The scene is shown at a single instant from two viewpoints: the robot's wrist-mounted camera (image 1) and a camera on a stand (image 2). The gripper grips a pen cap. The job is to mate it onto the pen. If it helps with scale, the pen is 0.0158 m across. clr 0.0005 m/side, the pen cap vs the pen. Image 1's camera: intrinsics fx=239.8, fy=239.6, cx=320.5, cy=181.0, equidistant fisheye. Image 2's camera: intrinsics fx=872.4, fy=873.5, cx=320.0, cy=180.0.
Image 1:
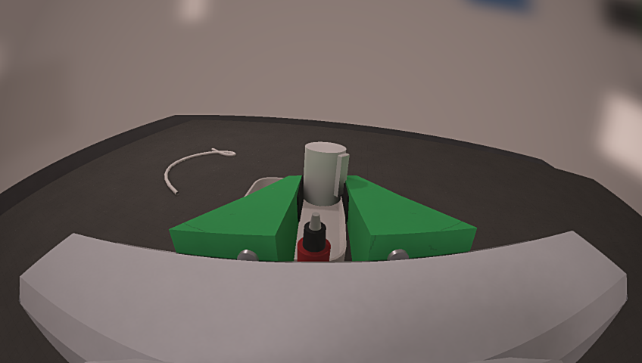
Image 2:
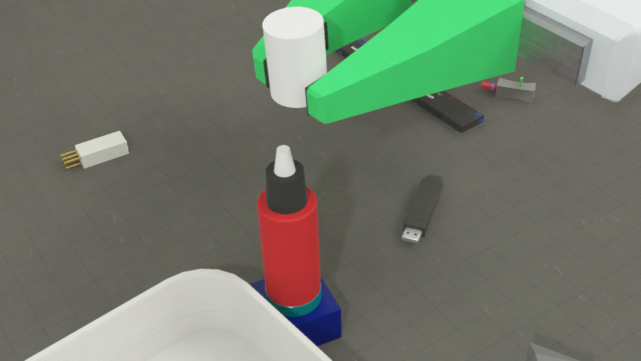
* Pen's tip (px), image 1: [315, 214]
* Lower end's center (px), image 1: [321, 197]
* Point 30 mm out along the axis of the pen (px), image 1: [318, 169]
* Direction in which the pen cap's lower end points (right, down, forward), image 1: [-0.07, 0.92, 0.39]
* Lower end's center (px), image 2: [299, 91]
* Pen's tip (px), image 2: [283, 149]
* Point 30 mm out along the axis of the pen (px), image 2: [278, 79]
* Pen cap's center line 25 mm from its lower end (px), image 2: [293, 30]
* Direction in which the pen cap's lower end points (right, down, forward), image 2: [0.06, 0.75, 0.65]
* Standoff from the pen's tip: 18.4 mm
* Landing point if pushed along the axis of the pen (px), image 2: [301, 132]
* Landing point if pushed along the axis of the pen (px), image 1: [319, 224]

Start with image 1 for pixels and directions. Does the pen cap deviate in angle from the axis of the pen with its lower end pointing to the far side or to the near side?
Near side

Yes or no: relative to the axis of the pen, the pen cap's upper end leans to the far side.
Yes

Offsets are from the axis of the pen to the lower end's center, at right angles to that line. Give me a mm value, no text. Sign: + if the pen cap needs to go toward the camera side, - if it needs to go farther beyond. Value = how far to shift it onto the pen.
-11.3

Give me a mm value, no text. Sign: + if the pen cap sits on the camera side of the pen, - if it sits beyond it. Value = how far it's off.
11.3
